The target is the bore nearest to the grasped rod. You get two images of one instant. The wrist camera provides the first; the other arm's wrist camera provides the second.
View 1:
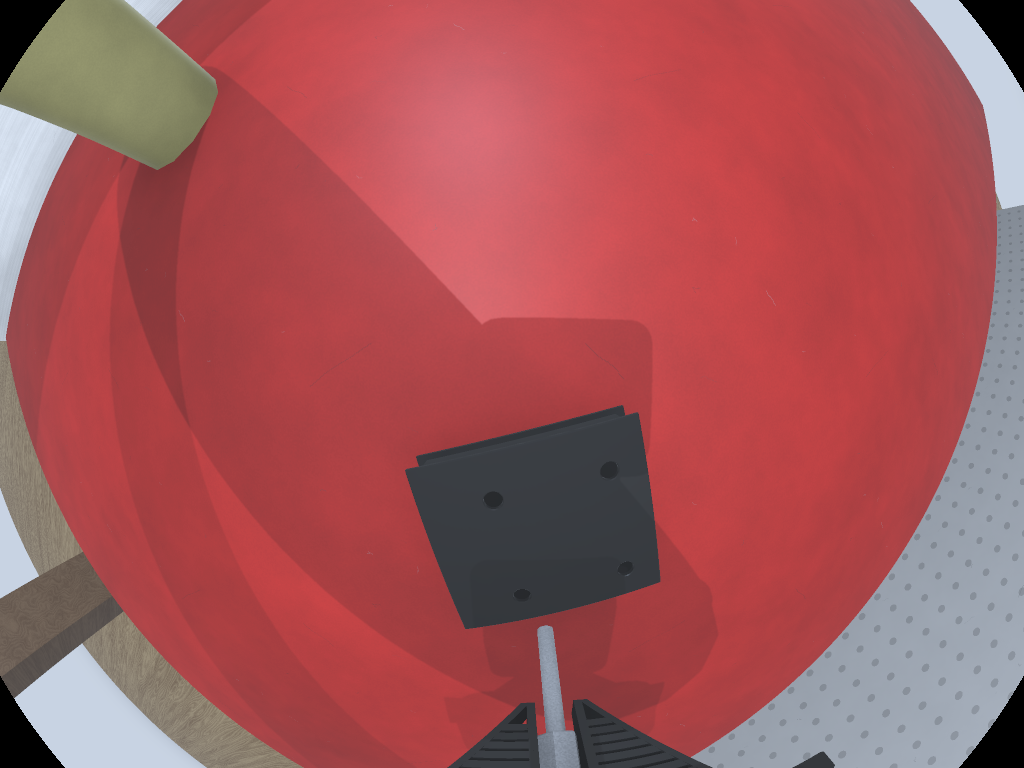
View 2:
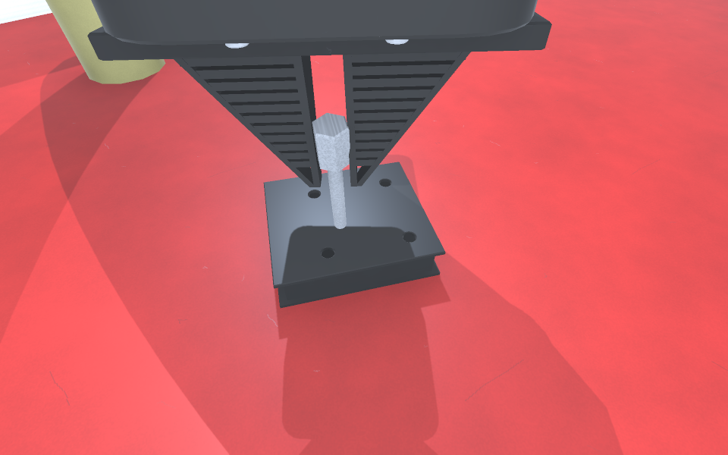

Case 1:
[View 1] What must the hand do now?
Swing the grasped rod's rear end 11° nearer to the camera, pivoting on its tip. Move the grasped rod 6.2 mm to the left and 0.8 mm nearer to the camera. Then push it straight in.
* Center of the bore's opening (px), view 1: (522, 595)
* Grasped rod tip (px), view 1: (545, 629)
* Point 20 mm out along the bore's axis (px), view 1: (525, 633)
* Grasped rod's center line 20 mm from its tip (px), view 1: (550, 683)
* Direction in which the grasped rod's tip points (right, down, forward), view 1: [-0.02, -0.28, 0.96]
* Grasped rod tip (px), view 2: (340, 223)
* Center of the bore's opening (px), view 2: (327, 252)
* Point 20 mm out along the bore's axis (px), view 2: (324, 220)
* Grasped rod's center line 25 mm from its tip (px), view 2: (336, 184)
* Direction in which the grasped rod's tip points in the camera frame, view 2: [0.00, 0.53, 0.85]
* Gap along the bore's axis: 18.4 mm
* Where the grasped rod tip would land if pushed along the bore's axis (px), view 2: (342, 252)
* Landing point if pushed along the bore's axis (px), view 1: (540, 595)

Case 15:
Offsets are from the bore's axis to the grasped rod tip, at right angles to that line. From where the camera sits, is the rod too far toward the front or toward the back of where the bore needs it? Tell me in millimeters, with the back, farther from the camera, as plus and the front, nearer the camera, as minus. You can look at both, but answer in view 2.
-0.9 mm

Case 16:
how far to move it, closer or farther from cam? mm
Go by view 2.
farther, 0.9 mm
